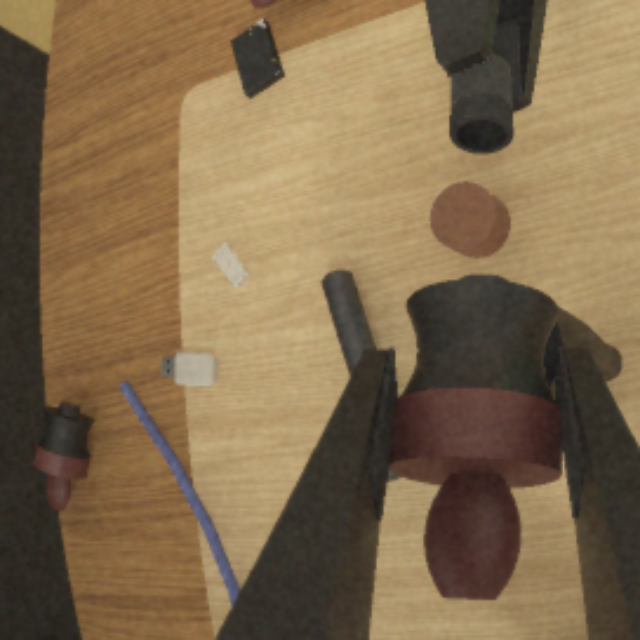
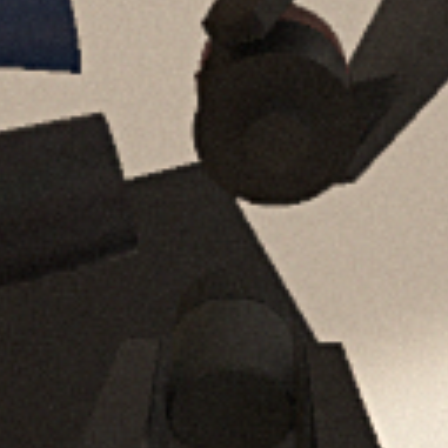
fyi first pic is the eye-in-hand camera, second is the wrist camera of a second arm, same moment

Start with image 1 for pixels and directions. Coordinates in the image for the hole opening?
(481, 135)
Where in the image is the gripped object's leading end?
(483, 286)
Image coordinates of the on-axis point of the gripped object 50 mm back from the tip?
(473, 514)
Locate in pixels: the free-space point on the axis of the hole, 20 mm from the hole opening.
(482, 197)
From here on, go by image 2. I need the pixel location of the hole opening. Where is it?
(232, 315)
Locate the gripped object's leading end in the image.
(277, 144)
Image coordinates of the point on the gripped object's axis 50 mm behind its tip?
(272, 60)
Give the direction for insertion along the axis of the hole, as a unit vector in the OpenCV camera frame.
[-0.01, 0.27, -0.96]
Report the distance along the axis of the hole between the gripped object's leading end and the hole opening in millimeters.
49.7 mm
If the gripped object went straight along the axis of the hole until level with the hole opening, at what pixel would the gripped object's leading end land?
(286, 290)
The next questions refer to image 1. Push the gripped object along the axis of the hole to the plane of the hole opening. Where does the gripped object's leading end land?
(482, 113)
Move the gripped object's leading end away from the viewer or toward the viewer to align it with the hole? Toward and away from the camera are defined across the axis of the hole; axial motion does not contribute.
Away
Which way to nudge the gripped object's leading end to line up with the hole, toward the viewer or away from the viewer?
Away
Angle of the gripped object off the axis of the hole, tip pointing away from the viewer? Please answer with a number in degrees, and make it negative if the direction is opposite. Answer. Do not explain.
-1
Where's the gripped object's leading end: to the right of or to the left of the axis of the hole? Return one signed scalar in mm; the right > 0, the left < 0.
0.2
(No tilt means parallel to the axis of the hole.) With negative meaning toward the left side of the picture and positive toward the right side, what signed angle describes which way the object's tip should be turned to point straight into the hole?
-3°
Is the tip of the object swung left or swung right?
It's swung right.
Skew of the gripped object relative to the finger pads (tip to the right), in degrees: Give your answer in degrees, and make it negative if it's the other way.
3
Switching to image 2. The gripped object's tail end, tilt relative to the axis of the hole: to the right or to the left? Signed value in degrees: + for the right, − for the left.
0
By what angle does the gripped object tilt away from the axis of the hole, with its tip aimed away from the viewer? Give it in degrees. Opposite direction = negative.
-3
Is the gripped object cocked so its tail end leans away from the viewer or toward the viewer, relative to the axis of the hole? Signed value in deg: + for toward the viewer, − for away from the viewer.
-3
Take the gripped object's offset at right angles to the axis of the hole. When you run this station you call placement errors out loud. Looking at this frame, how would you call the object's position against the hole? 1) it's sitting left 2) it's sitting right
2
